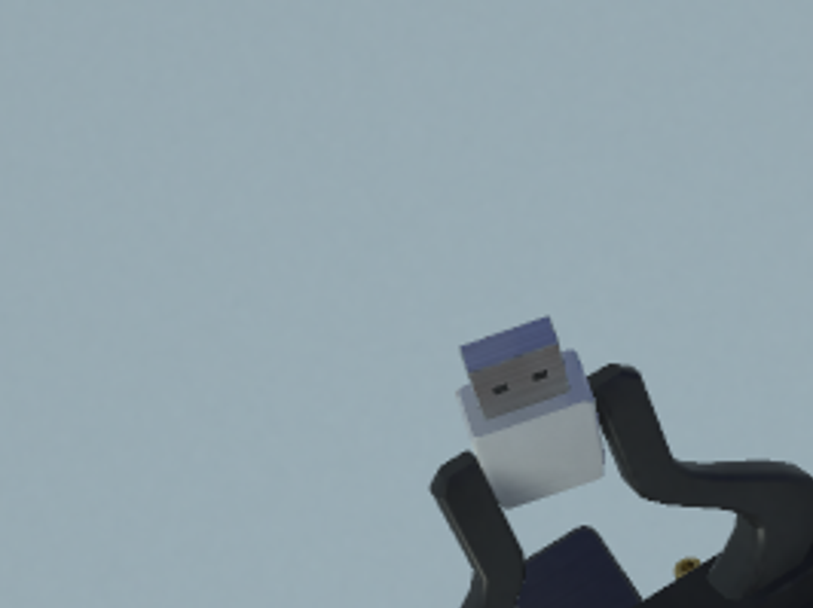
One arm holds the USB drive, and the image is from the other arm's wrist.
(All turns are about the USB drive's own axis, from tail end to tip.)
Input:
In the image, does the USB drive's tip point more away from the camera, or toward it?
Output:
toward
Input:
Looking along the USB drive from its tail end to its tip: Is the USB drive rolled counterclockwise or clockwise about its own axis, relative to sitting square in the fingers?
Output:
counterclockwise
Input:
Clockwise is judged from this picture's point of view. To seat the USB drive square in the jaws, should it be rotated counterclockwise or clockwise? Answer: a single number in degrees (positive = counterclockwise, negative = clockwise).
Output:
15
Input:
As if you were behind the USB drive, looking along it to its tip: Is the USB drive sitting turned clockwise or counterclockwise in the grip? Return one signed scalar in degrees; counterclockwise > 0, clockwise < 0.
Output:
15
